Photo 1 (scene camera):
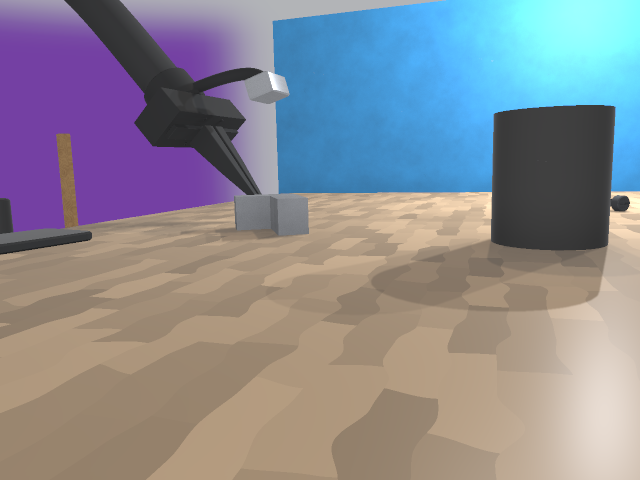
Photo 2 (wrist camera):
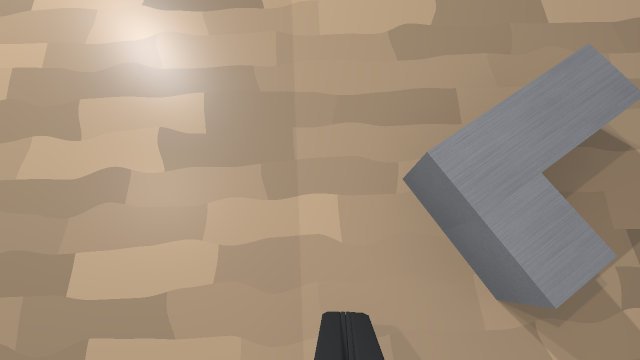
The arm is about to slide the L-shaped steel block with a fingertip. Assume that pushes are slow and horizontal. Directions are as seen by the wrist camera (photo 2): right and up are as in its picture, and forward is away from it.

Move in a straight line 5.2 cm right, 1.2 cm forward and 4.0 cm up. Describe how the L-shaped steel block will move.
It slides along with almost no turn.
